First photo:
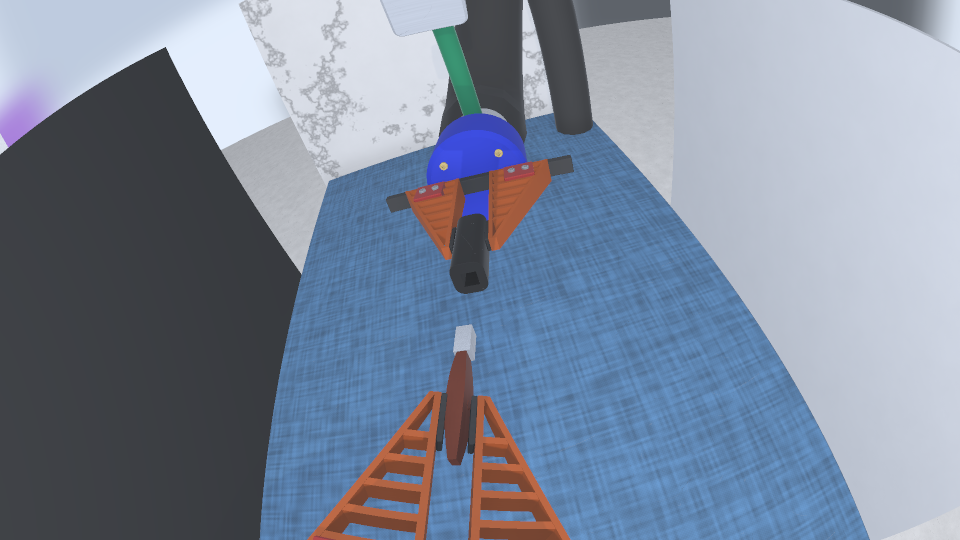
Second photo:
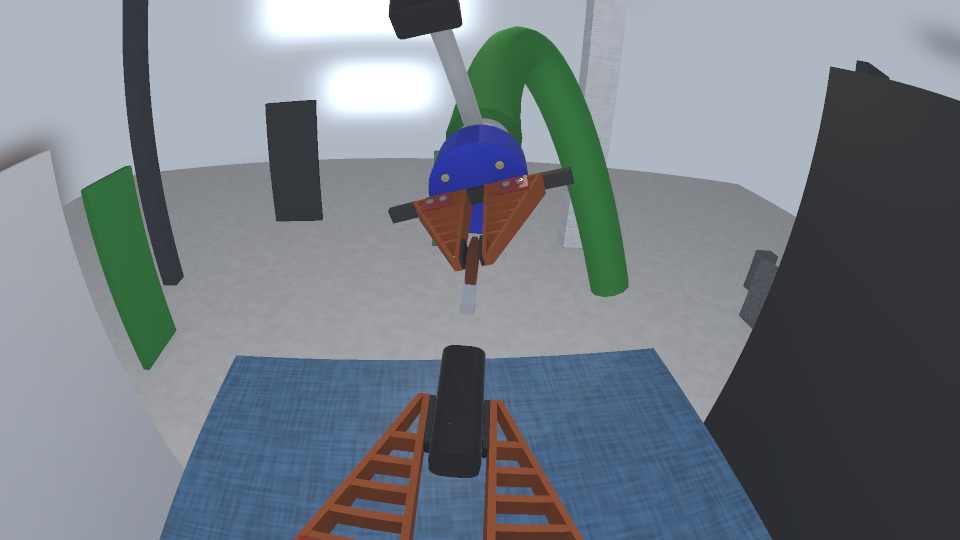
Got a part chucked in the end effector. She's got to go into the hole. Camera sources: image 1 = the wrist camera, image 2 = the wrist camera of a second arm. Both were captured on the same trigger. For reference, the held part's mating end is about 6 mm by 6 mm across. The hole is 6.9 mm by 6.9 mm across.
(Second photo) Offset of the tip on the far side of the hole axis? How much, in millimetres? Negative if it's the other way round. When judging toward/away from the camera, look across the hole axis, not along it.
1
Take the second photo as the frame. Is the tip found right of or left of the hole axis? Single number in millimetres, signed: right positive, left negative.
0
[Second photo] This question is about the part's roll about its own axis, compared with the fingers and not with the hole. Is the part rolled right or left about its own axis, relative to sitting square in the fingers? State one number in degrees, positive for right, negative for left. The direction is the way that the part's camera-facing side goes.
20
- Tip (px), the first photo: [466, 330]
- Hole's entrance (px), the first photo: [470, 279]
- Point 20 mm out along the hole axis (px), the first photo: [467, 311]
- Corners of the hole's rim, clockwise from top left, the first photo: [460, 274], [475, 271], [480, 284], [464, 286]
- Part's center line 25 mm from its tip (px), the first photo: [461, 385]
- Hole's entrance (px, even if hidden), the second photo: [462, 361]
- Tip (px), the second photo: [467, 309]
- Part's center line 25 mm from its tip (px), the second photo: [471, 272]
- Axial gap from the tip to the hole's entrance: 29 mm
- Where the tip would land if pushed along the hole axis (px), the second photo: [462, 364]
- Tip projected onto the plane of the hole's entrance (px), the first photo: [470, 281]
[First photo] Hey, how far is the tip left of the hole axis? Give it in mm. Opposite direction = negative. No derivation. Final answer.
0
